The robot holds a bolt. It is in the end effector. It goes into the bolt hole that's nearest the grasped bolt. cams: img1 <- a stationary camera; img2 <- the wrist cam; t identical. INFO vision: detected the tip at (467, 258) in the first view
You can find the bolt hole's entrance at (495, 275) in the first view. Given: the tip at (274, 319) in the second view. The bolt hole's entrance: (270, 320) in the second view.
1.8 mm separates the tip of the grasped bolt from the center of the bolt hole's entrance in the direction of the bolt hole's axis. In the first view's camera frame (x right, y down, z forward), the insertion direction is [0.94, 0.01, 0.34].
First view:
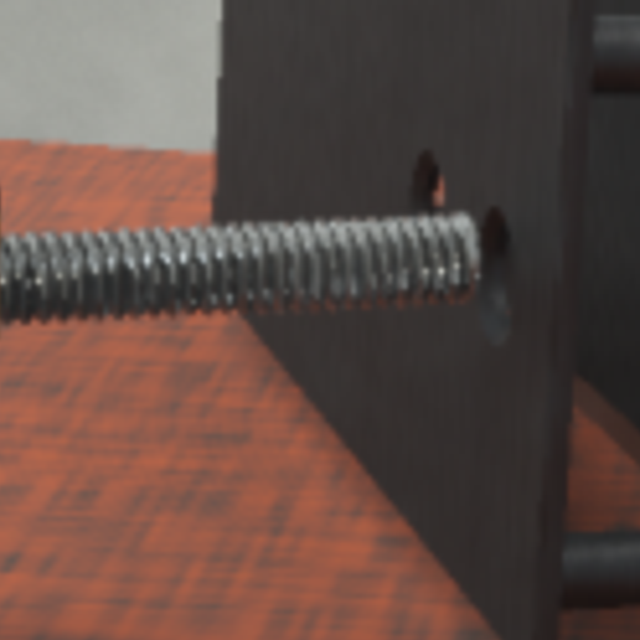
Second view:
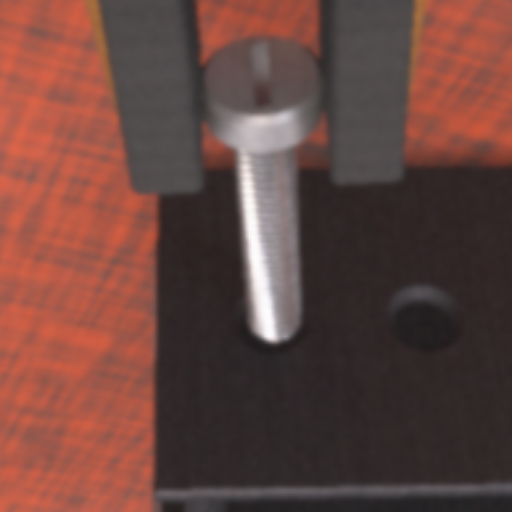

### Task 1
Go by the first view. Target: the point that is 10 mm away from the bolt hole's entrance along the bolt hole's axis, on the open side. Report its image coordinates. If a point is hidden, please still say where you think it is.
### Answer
(346, 278)

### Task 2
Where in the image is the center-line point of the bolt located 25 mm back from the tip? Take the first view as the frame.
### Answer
(90, 275)

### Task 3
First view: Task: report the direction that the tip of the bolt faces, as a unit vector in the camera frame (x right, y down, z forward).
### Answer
[0.92, -0.01, 0.40]

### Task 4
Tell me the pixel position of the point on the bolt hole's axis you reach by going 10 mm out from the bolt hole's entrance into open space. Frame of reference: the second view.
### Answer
(274, 268)

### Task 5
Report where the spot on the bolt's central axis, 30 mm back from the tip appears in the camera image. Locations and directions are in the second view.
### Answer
(264, 141)

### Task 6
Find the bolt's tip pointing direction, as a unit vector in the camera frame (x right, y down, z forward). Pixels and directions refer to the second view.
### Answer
[0.05, 0.60, 0.80]

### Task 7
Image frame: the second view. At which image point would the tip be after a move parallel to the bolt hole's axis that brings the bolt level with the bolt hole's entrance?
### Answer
(273, 328)

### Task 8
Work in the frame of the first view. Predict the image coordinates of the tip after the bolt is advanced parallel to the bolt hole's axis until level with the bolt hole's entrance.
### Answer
(494, 257)

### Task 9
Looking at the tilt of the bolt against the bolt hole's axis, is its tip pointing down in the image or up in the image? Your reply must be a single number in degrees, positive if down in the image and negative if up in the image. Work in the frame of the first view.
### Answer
-1

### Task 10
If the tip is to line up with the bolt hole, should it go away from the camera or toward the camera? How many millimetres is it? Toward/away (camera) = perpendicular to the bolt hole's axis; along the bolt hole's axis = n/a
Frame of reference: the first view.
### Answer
0.0 mm

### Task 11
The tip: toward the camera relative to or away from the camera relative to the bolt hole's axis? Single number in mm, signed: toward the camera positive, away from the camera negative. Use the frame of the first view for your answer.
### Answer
0.0

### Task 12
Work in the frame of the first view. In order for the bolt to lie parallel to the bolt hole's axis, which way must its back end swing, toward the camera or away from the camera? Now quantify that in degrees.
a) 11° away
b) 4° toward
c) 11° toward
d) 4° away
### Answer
d

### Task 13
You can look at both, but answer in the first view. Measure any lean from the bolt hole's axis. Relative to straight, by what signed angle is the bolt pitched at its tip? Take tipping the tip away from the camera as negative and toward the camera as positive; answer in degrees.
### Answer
-4°

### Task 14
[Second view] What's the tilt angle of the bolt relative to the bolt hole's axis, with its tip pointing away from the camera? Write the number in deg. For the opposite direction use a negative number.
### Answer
0
